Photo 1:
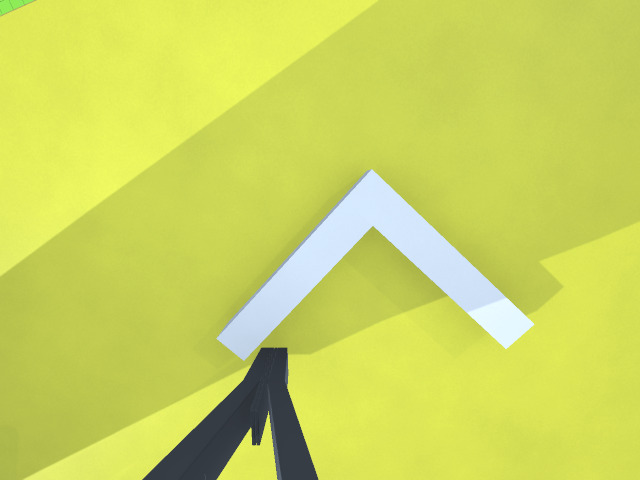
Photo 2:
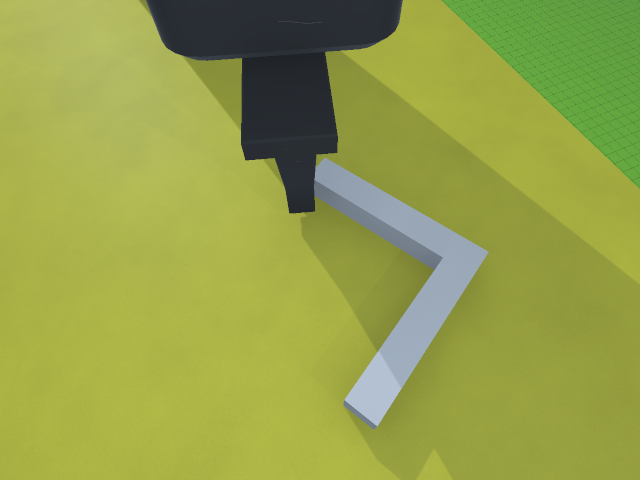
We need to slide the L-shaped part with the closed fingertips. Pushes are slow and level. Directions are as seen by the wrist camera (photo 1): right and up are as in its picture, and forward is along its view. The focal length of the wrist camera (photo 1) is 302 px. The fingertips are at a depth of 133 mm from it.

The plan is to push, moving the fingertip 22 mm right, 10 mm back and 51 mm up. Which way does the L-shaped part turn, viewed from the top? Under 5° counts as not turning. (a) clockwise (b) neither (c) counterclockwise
a
